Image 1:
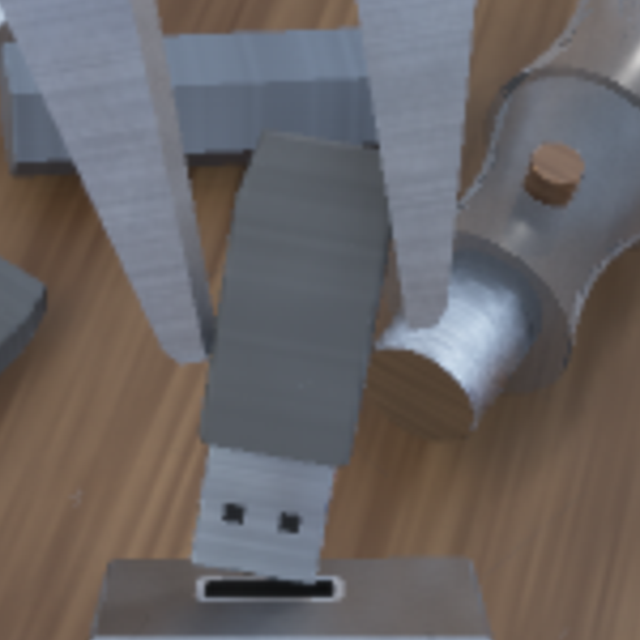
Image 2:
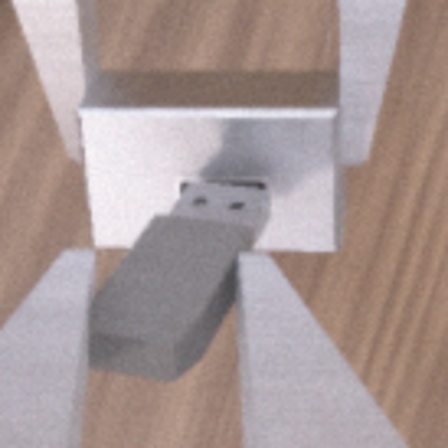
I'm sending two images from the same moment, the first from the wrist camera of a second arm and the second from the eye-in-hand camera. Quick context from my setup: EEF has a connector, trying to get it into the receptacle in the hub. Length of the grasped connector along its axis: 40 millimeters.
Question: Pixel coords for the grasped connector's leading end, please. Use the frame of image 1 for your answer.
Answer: (252, 567)
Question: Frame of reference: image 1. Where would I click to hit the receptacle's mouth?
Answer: (269, 588)
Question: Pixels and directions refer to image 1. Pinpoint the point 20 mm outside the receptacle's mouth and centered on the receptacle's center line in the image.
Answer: (267, 387)
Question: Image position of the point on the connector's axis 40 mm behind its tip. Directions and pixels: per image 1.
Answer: (326, 144)
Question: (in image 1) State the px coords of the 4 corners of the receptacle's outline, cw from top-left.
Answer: (206, 579), (333, 579), (334, 597), (204, 598)
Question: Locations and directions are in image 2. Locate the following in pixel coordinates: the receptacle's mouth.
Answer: (223, 197)
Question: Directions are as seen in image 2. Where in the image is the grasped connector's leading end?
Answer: (231, 198)
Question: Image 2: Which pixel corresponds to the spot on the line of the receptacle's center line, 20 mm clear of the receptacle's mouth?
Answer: (202, 264)
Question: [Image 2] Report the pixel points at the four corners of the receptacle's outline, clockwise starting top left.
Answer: (179, 181), (265, 182), (267, 213), (181, 212)
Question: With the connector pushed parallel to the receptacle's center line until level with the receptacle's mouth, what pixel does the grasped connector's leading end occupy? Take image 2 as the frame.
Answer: (233, 190)
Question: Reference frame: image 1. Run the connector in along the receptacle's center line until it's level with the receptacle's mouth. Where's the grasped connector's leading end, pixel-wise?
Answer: (253, 592)
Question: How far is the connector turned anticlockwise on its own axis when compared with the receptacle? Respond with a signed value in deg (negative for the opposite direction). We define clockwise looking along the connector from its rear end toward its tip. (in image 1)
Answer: -2
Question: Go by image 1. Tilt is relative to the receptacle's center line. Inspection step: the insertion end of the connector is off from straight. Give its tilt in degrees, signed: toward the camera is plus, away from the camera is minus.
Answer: 2°
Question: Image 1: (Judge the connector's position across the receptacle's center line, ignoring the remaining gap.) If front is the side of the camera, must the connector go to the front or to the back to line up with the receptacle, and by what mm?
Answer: To the back, 1.1 mm.
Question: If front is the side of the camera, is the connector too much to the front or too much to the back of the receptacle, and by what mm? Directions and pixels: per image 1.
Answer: Too much to the front, 1.1 mm.
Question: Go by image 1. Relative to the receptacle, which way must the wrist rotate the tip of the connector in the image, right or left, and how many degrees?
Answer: Right, 10 degrees
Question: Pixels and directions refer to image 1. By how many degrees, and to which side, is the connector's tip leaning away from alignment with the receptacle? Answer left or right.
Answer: 10 degrees, left
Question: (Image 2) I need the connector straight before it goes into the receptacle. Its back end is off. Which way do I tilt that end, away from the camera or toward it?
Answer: Toward the camera.
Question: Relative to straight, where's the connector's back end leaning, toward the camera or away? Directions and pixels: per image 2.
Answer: It's leaning away from the camera.
